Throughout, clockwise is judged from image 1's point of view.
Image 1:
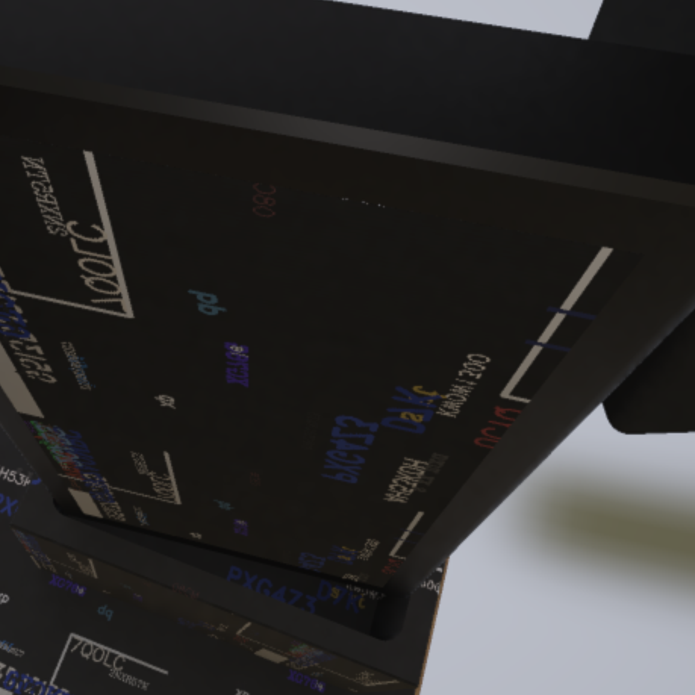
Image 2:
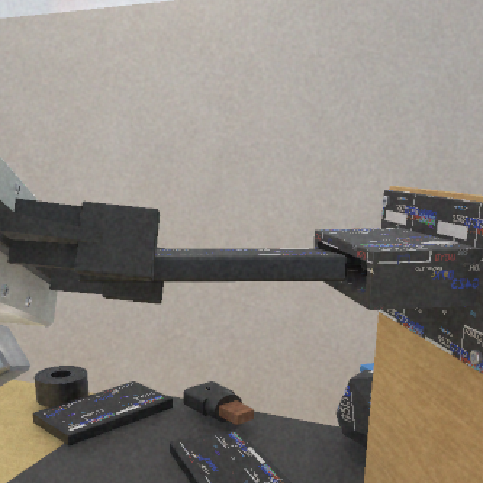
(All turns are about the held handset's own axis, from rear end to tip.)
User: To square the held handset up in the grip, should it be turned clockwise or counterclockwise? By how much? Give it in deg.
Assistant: 16 degrees counterclockwise

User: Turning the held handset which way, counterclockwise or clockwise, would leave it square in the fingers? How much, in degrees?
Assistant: 16 degrees counterclockwise
